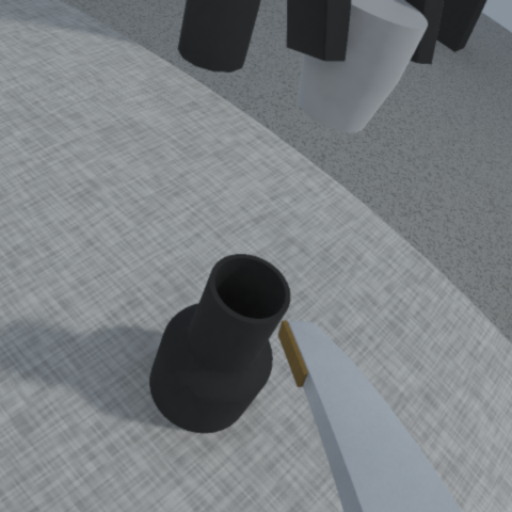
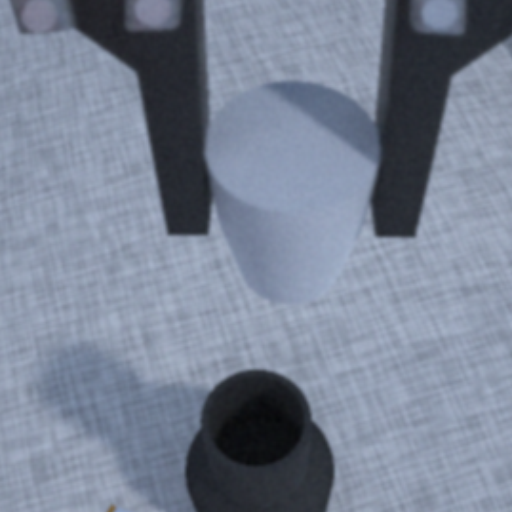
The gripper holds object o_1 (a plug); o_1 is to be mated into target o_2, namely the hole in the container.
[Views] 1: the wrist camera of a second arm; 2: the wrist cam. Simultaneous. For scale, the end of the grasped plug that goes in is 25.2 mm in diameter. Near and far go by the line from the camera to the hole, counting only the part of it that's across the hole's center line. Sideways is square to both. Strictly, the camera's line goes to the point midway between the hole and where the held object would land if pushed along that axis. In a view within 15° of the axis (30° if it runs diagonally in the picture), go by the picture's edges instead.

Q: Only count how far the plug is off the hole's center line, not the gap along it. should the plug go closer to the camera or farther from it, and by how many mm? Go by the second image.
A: closer to the camera, 6.4 mm
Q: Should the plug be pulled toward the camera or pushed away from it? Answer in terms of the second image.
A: pulled
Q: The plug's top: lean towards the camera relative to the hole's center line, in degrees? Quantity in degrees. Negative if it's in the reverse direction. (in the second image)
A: 0
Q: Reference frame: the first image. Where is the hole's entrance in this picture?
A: [250, 287]
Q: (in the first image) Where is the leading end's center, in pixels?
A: [331, 109]
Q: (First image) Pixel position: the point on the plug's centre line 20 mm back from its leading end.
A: [357, 46]
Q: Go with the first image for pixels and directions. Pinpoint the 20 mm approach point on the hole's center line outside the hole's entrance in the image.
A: [269, 249]
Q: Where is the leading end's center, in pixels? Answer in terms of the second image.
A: [289, 259]
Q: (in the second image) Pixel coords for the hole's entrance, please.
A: [256, 420]
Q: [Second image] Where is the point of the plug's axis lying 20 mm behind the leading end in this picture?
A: [291, 195]
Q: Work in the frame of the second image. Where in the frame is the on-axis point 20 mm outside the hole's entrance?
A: [254, 390]
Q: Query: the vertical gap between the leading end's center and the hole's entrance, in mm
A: 67.8
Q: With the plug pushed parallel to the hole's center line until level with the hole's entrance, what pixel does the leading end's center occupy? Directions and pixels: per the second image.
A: [286, 396]
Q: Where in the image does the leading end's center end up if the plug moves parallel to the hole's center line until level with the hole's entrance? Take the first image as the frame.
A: [259, 267]
